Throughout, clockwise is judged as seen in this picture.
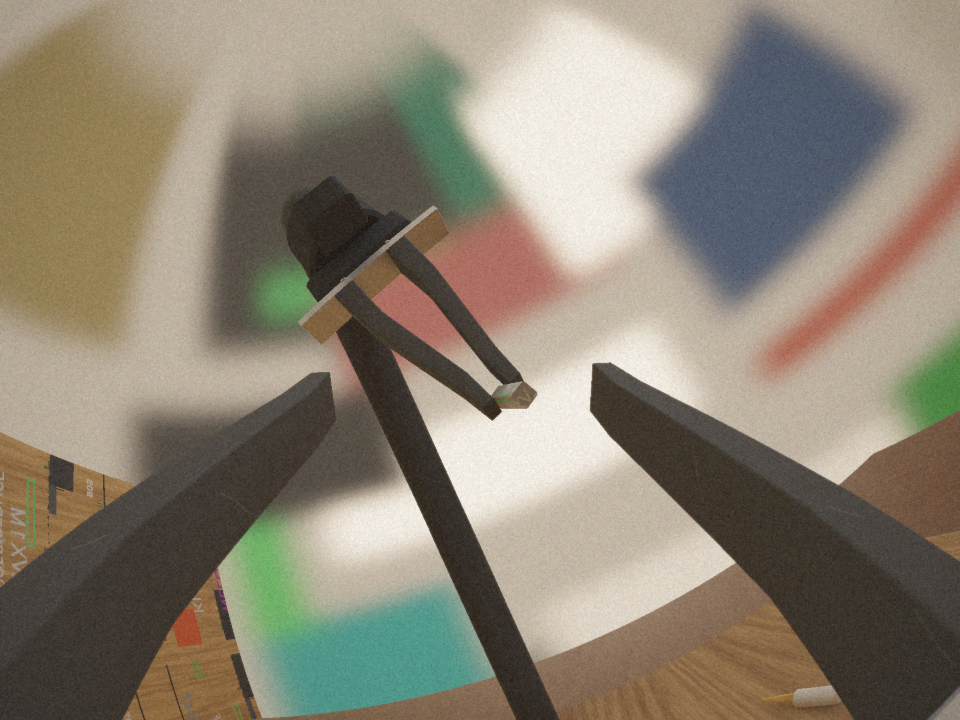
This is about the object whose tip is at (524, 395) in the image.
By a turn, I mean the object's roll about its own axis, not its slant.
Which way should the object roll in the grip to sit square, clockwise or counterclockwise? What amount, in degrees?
9° clockwise
